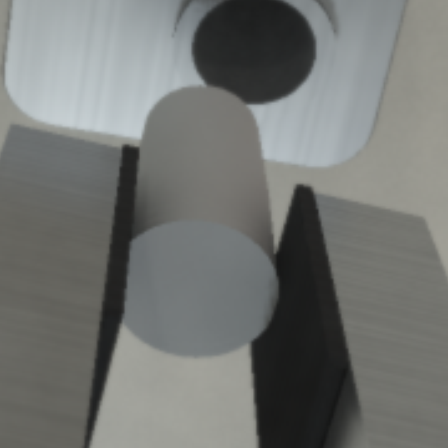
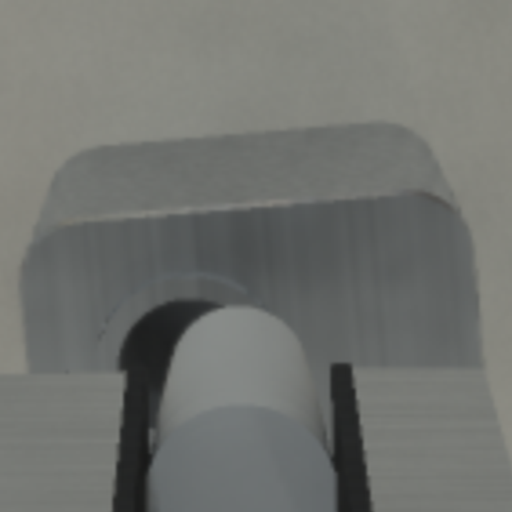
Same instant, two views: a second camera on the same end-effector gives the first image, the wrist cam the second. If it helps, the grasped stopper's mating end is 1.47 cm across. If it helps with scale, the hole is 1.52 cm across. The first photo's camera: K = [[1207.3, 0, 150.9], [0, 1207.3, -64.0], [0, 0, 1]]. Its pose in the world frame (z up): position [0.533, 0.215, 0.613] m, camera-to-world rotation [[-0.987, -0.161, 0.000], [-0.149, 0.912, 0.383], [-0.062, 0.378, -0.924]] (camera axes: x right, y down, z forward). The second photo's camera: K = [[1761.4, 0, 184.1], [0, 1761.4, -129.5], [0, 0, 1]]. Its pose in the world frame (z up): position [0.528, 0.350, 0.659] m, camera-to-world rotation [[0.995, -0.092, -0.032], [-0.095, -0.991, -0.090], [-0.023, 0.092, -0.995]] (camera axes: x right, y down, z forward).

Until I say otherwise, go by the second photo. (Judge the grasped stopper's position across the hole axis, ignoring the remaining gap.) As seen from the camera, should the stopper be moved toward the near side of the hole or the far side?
far
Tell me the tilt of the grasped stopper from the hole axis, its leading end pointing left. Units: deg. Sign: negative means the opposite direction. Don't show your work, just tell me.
0.0
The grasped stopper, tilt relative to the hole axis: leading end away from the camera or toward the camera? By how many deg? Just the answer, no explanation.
0.0°
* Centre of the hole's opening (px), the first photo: (253, 50)
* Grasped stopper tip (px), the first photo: (201, 136)
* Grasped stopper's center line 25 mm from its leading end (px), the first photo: (194, 277)
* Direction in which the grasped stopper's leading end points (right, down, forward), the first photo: [0.06, -0.38, 0.92]
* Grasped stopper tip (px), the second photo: (239, 372)
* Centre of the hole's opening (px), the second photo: (190, 369)
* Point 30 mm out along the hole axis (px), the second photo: (183, 498)
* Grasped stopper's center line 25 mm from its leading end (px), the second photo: (241, 487)
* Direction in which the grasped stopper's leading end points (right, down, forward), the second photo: [0.02, -0.09, 1.00]
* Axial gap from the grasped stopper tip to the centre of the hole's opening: 13.9 mm
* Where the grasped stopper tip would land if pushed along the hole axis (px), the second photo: (238, 322)
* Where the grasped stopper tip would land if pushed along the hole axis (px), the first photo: (203, 76)
